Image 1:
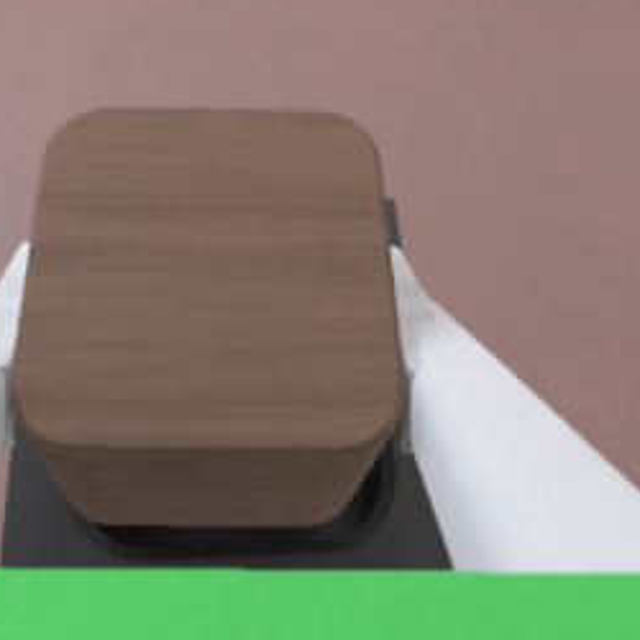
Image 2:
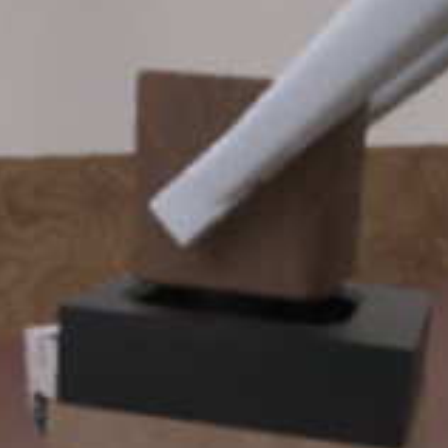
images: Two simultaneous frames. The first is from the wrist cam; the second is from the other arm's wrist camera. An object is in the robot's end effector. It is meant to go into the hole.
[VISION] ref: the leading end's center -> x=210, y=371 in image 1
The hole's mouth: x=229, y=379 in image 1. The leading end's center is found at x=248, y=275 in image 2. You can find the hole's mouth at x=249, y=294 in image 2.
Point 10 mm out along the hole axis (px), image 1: x=230, y=359
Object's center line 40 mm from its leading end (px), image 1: x=210, y=259
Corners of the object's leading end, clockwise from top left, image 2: x=123, y=280, x=187, y=253, x=356, y=271, x=321, y=303
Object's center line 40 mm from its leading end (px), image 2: x=259, y=79
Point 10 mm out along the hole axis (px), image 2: x=253, y=247
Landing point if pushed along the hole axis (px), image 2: x=246, y=296
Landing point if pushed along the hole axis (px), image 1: x=210, y=379

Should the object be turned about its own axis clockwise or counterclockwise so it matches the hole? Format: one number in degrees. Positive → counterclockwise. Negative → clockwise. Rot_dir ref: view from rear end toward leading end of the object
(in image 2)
2

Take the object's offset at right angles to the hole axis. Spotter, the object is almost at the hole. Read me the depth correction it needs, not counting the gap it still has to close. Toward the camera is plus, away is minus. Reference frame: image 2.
-3 mm

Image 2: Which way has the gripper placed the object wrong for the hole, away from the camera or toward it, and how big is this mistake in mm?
Toward the camera, 3 mm.

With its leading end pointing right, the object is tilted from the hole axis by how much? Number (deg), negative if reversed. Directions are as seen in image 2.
1

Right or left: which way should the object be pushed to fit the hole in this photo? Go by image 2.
It should be pushed to the right.

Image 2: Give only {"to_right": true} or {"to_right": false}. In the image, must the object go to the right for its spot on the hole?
{"to_right": true}

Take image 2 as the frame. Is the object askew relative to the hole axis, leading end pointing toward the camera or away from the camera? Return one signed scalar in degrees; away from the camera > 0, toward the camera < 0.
0
